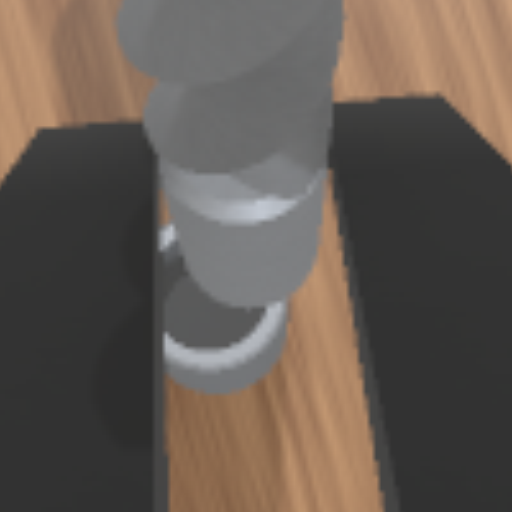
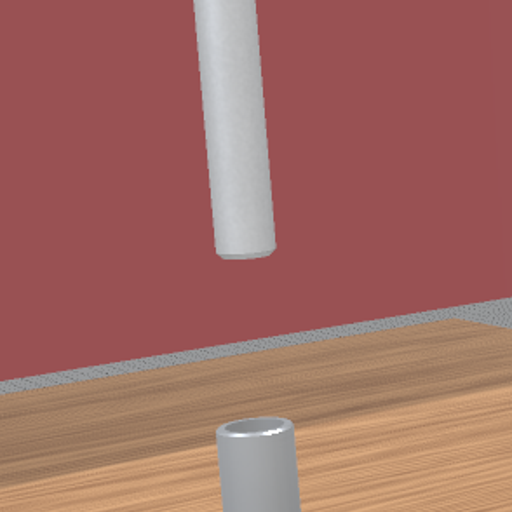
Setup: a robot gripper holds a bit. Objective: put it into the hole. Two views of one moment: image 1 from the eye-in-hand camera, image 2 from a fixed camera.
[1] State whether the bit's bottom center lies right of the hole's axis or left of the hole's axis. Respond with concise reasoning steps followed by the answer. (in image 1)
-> Bottom at [250, 241], hole at [208, 290]
Gap along the axis ≈ 28.2 mm
Pushed straight in, it lands at [254, 283]
Its miss has a component of 45.8 px right
Scale that way ≈ 12.72 px/mm
Offset = 45.8 / 12.72 = 3.6 mm
=> Right

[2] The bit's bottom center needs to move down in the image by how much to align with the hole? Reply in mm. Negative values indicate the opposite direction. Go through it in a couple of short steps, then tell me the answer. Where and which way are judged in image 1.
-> Bottom at [250, 241], hole at [208, 290]
Gap along the axis ≈ 28.2 mm
Pushed straight in, it lands at [254, 283]
Its miss has a component of 6.9 px up in the image
Scale that way ≈ 12.65 px/mm
Offset = 6.9 / 12.65 = 0.5 mm
=> 0.5

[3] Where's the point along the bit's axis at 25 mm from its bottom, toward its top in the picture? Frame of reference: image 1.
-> [245, 191]

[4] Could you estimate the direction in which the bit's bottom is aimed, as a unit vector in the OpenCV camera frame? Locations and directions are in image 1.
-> [-0.05, 0.17, 0.98]

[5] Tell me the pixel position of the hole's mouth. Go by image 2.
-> [254, 425]

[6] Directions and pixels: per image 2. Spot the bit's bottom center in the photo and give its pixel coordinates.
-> [246, 256]

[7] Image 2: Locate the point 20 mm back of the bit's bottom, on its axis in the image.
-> [235, 130]

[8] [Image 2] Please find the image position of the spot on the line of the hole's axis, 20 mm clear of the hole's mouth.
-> [244, 304]

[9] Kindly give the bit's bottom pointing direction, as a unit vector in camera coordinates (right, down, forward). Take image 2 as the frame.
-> [0.06, 0.99, 0.15]

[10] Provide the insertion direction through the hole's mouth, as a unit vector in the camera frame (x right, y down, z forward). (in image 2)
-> [0.06, 0.99, 0.15]

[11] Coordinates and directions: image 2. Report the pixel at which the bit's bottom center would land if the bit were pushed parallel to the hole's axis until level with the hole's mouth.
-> [261, 429]

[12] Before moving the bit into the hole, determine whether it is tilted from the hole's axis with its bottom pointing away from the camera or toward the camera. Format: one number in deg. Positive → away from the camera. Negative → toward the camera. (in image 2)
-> 0
